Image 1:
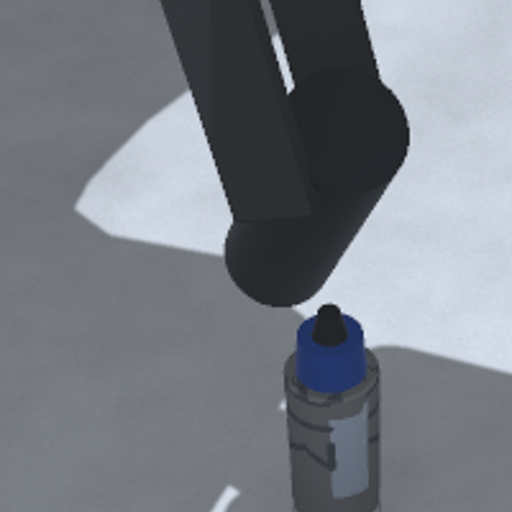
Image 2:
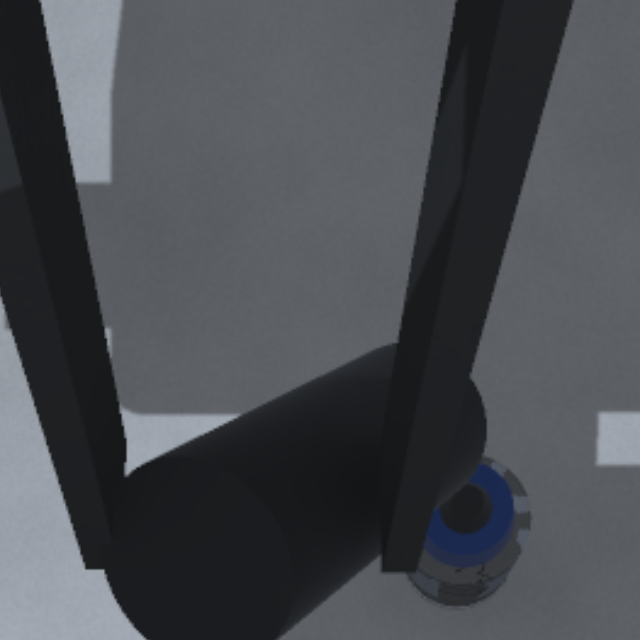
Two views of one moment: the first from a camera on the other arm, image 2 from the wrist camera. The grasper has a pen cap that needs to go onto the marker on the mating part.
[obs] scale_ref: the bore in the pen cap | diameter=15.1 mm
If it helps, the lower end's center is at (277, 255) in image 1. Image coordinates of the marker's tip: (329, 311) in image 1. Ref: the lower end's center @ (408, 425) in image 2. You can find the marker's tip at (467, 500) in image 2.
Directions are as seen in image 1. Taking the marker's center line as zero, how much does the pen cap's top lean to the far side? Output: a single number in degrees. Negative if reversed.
-31

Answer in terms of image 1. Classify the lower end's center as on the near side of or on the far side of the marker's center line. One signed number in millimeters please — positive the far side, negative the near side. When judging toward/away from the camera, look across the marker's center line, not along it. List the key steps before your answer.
Lower end at (277, 255), marker at (329, 311)
Gap along the axis ≈ 16.6 mm
Pushed straight on, it lands at (282, 328)
Its miss has a component of 14.4 px to the near side
Scale that way ≈ 3.67 px/mm
Offset = 14.4 / 3.67 = 3.9 mm
Final answer: -3.9

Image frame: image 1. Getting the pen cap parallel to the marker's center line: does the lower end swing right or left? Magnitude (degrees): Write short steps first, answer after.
Lower end at (277, 255)
30 mm back along its center line: (315, 185)
If it were straight, that would be at (266, 103)
The difference has a component of 44.2 px right
At about 6.41 px/mm, that's 44.2 / 6.41 = 6.9 mm
Its top leans asin(6.9 / 30) = 13° that way, so its lower end points left
Final answer: right, 13°
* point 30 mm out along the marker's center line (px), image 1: (323, 173)
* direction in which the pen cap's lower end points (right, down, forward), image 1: [-0.19, 0.14, 0.97]
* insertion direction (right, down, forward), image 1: [0.06, 0.62, 0.78]
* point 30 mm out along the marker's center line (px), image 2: (476, 451)
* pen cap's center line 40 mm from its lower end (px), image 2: (246, 531)
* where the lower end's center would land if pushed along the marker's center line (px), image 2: (410, 455)
